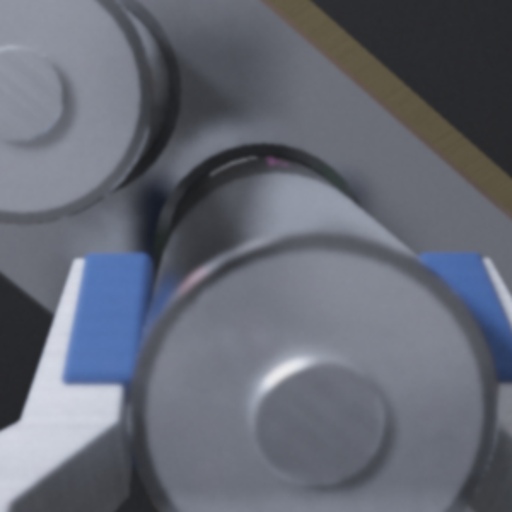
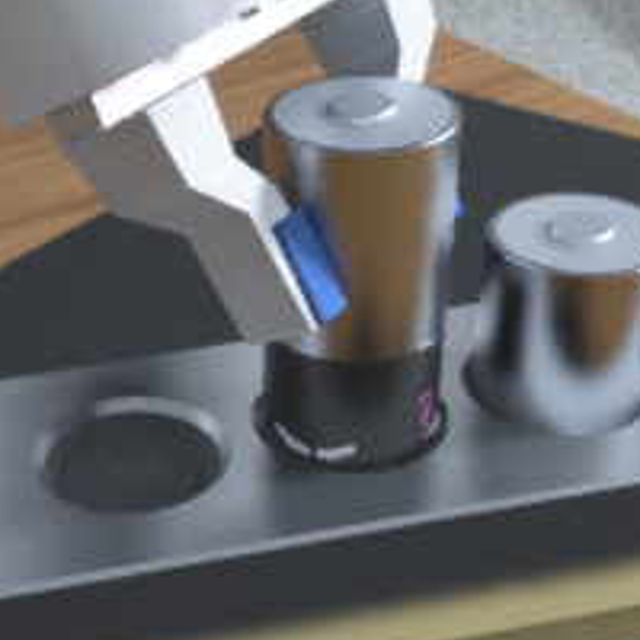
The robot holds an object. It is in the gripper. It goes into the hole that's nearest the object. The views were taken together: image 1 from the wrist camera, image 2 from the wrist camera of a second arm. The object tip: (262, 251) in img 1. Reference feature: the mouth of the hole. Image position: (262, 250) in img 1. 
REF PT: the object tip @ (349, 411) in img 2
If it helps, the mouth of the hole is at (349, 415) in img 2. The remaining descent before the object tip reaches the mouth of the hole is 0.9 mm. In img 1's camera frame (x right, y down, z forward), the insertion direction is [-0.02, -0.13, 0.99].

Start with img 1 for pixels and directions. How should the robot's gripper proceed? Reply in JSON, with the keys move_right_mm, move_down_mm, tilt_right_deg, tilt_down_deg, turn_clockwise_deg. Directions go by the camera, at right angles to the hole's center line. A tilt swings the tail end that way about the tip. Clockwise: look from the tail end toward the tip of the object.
{"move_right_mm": 0.0, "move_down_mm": 0.0, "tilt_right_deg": 0, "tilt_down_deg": 0, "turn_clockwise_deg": 0}
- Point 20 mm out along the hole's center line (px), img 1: (272, 282)
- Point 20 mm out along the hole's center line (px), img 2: (353, 325)
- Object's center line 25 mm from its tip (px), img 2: (354, 297)
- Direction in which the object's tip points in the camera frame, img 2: [0.06, 0.81, 0.58]
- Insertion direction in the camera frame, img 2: [0.06, 0.81, 0.58]
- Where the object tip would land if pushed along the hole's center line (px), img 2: (349, 415)
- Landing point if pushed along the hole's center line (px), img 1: (262, 250)
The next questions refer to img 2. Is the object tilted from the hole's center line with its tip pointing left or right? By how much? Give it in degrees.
0°
